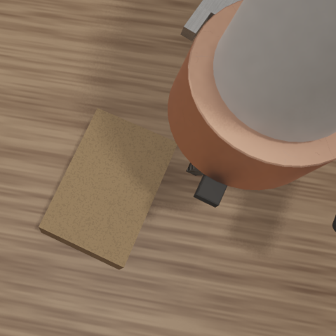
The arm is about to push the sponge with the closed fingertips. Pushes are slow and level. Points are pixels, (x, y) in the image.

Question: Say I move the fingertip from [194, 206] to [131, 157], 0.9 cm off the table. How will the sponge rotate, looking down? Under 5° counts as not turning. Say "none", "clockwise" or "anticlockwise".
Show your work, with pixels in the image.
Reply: In the image, it goes mostly left.
The center of mass is at [108, 188].
The push's line passes above the center of mass.
Pushing left, above the center of mass, turns it counterclockwise.
Answer: anticlockwise
